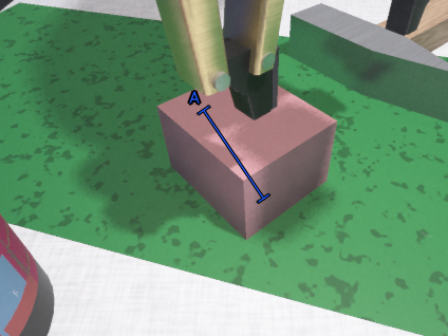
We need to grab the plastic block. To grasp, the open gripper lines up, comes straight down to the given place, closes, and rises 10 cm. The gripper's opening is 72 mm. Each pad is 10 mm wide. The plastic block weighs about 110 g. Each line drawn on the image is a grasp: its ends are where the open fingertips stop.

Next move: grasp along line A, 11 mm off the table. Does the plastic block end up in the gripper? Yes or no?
No
